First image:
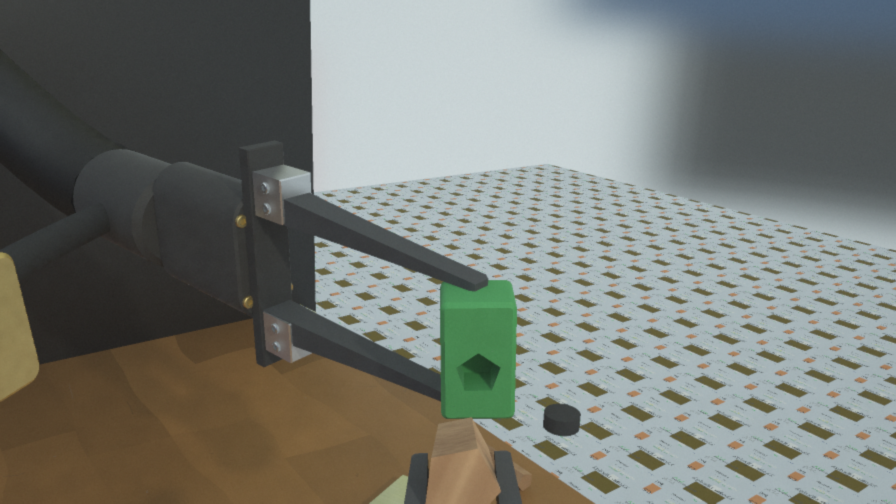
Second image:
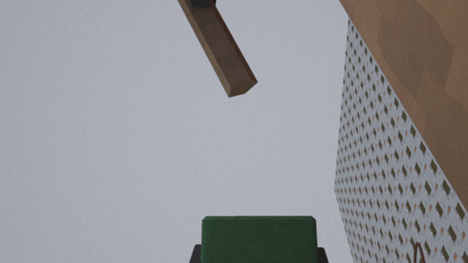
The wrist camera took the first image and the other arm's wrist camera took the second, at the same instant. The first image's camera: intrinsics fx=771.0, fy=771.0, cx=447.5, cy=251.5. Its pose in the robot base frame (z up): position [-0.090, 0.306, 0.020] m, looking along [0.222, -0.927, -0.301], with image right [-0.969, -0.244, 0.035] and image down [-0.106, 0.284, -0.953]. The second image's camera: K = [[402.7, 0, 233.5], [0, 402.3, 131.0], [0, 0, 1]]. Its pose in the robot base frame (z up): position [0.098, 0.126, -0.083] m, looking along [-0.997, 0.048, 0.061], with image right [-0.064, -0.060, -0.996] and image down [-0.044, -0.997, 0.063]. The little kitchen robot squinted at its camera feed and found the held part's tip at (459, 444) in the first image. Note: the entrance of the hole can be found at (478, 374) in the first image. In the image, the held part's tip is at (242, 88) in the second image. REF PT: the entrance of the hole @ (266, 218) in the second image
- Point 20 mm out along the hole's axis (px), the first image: (481, 409)
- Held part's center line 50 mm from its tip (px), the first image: (460, 484)
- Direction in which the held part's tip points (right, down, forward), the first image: [0.01, 0.11, 0.99]
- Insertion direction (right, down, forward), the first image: [0.00, -0.34, 0.94]
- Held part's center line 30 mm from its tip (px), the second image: (209, 27)
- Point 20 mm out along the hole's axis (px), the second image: (265, 164)
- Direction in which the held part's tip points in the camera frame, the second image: [0.44, 0.86, -0.27]
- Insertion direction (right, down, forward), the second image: [0.00, 0.96, -0.29]
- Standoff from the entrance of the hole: 0.049 m
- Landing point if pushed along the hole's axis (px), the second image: (243, 216)
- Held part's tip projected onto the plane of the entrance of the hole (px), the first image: (456, 348)

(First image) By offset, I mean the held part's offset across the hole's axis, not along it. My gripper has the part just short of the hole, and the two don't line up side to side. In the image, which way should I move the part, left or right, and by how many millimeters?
Right, 6 mm

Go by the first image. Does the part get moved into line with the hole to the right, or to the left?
right

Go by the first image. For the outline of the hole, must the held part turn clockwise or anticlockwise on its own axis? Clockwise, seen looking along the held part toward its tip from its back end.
Anticlockwise

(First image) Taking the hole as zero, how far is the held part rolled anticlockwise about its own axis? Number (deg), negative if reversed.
-26

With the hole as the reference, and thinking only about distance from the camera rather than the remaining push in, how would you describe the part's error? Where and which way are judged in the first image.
Closer to the camera than the target

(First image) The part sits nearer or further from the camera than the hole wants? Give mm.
Nearer, 9 mm.

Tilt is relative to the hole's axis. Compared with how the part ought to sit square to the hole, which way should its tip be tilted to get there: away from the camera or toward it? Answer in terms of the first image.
Toward it

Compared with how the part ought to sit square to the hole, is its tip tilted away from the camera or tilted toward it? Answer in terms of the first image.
Away from the camera

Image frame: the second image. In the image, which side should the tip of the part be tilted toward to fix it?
Left

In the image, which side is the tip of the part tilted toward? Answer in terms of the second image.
Right
